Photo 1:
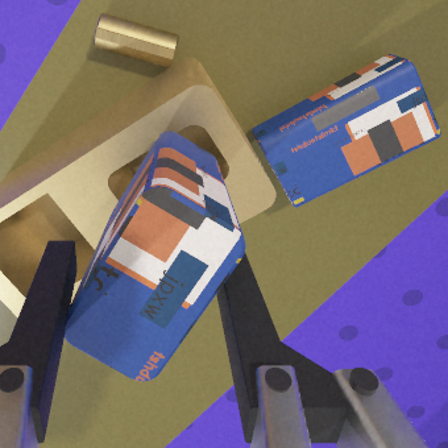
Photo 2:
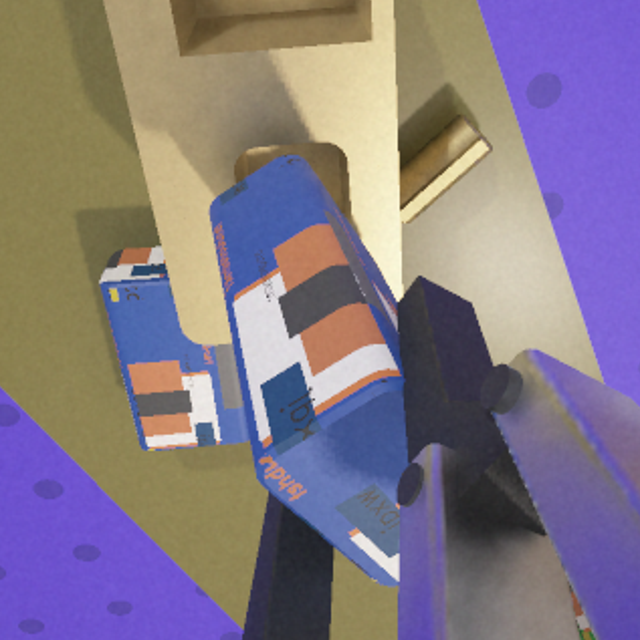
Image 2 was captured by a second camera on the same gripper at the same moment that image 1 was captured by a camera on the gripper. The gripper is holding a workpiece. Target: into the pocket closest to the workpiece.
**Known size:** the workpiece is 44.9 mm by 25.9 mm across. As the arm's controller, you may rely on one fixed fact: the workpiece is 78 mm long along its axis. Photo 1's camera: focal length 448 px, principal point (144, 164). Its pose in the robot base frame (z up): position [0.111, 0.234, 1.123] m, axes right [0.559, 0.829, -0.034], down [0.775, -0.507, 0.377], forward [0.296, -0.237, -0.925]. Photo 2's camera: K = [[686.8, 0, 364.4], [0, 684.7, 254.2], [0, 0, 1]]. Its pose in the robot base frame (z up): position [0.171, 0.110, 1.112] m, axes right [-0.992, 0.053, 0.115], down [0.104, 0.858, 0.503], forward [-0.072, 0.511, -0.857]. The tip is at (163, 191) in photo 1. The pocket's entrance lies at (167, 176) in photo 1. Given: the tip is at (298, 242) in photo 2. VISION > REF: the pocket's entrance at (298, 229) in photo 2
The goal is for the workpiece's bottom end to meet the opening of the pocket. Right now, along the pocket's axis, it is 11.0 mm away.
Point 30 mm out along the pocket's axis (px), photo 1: (169, 211)
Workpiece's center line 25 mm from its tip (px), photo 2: (321, 301)
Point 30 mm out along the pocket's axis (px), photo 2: (303, 293)
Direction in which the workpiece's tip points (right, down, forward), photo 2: [-0.27, -0.52, 0.81]
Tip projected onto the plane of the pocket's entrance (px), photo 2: (297, 221)
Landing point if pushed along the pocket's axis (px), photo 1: (163, 179)

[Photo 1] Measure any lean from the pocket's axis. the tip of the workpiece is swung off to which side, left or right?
right

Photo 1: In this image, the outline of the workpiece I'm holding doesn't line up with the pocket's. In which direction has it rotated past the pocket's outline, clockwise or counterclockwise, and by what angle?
Counterclockwise, 26°.

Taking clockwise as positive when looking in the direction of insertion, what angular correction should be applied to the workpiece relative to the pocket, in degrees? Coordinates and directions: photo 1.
26°

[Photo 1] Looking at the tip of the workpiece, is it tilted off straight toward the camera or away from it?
Away

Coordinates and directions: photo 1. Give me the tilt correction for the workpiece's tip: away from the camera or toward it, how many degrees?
Toward the camera, 9°

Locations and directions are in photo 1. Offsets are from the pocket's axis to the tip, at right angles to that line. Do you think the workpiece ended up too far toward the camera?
No

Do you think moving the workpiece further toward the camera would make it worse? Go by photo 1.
No

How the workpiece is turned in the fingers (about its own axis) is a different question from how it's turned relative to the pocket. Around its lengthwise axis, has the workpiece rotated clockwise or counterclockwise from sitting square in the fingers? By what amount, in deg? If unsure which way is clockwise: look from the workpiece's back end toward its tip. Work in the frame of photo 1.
30° clockwise

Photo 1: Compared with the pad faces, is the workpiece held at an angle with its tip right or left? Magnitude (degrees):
5° right
